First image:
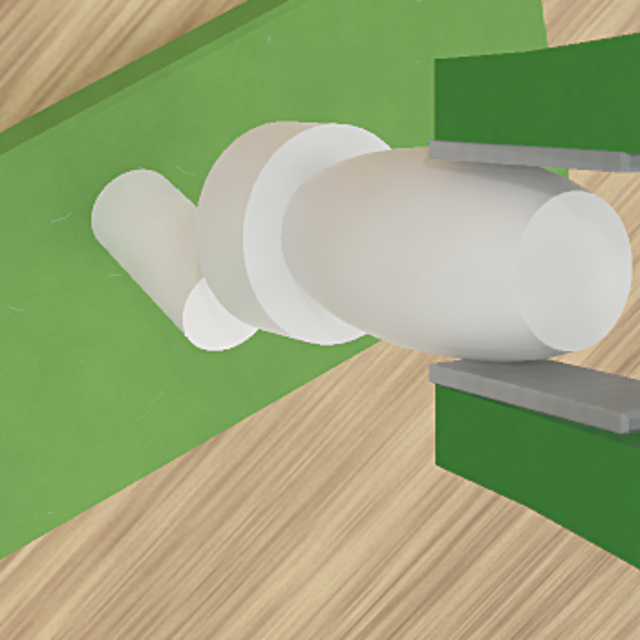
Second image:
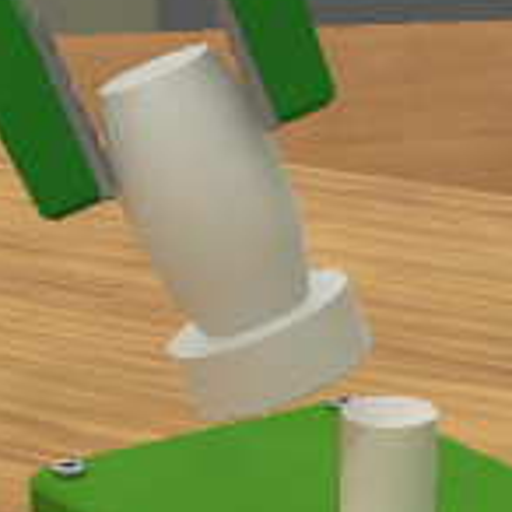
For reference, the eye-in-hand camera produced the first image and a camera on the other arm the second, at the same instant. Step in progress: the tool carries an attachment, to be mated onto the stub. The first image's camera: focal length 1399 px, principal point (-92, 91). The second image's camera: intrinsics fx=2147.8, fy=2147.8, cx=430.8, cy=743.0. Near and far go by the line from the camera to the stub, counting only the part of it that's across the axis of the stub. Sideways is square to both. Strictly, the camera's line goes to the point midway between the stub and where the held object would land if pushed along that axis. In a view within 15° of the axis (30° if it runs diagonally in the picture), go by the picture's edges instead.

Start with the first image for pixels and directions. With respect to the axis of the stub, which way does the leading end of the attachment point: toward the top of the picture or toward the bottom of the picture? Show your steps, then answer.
Leading end at (281, 225)
30 mm back along its center line: (504, 260)
If it were straight, that would be at (472, 387)
The difference has a component of 114.3 px toward the top of the picture
At about 11.69 px/mm, that's 114.3 / 11.69 = 9.8 mm
Its tail end leans asin(9.8 / 30) = 19° that way, so its leading end points toward the bottom of the picture
=> Down
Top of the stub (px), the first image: (228, 306)
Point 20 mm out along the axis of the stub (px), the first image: (334, 411)
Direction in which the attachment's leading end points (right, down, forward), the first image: [-0.39, -0.01, 0.92]
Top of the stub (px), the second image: (388, 411)
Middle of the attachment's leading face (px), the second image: (284, 377)
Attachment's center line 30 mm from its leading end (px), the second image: (180, 132)
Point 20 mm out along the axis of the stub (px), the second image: (392, 242)
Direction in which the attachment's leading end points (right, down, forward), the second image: [0.35, 0.82, 0.45]
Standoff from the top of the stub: 4.2 mm
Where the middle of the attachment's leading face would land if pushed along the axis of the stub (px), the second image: (284, 411)
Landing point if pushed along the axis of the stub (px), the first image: (260, 207)
